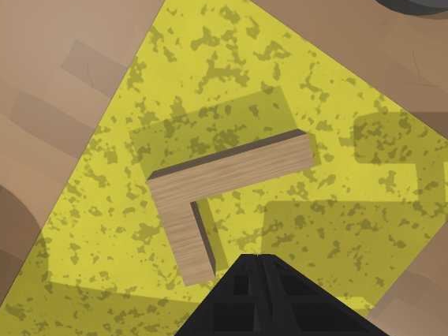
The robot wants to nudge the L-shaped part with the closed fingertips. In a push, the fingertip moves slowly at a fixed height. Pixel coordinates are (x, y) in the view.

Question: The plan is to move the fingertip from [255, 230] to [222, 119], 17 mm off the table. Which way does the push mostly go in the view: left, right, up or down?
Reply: up

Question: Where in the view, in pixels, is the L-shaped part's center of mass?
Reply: [214, 194]

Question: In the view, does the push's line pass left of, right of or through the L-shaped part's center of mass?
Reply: Right of it

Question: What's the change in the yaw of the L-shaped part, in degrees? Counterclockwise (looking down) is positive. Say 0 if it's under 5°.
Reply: 35
